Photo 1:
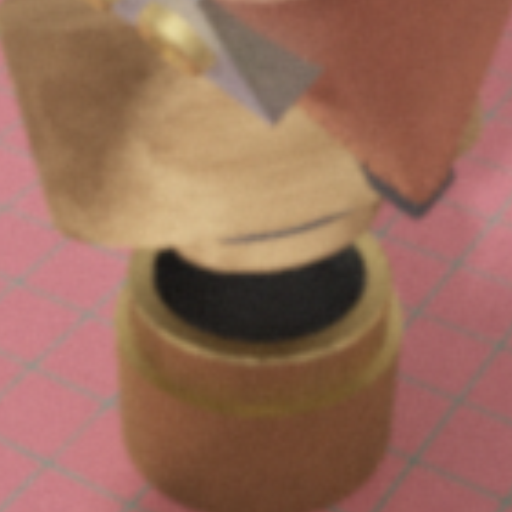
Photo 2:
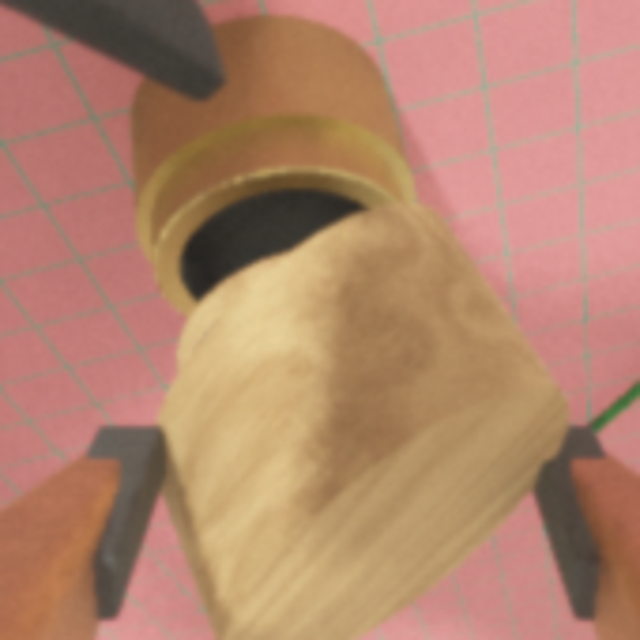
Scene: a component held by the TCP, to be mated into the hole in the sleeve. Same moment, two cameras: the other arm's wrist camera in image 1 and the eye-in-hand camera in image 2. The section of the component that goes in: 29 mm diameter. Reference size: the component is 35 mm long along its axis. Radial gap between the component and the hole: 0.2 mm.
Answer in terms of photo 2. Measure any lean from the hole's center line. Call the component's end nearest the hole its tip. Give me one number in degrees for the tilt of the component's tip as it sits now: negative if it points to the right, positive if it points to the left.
+15°

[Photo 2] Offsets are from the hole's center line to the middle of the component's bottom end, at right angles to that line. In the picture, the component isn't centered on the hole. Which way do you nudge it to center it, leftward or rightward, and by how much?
Rightward, 2.4 mm

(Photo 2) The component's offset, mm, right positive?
-2.4 mm
